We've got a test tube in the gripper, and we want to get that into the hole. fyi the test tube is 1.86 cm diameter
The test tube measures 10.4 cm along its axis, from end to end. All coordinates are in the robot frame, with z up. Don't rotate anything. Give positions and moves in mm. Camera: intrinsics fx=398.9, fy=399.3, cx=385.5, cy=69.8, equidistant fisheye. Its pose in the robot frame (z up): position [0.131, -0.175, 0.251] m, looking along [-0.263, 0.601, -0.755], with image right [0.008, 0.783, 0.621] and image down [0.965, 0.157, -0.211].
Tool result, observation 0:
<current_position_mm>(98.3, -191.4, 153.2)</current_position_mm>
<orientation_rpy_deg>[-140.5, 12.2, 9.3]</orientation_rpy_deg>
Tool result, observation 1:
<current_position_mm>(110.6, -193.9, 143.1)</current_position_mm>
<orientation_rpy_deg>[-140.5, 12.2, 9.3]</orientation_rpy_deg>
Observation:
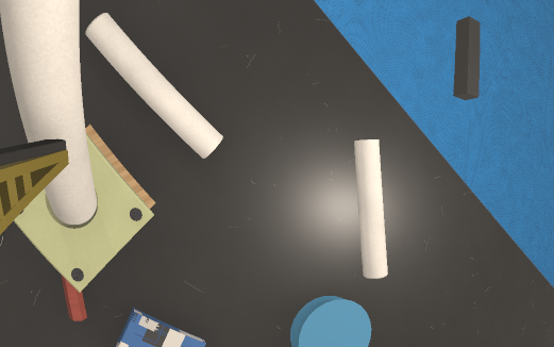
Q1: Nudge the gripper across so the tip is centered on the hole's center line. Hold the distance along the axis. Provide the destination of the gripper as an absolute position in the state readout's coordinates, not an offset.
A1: (110.3, -195.6, 143.1)
